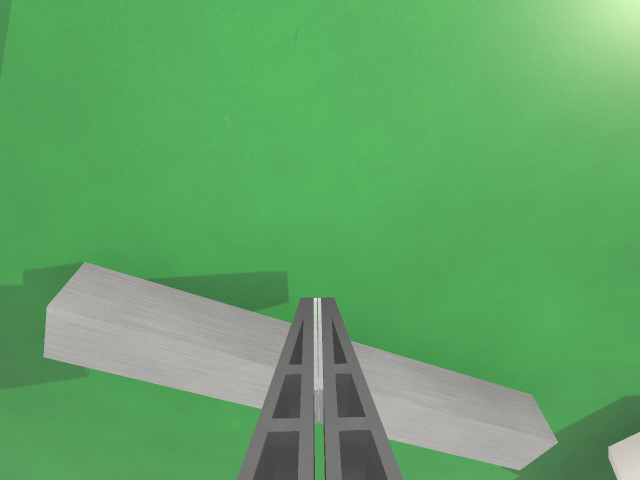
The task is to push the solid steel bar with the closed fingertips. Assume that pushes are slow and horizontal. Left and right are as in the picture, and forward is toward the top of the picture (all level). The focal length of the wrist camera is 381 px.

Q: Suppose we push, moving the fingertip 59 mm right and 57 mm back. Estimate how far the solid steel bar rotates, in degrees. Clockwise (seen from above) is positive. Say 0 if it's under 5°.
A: 9

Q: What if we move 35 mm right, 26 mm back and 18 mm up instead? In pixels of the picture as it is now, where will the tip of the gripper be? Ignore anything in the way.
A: [441, 423]

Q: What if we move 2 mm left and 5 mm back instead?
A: [311, 327]

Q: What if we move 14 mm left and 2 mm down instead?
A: [267, 311]
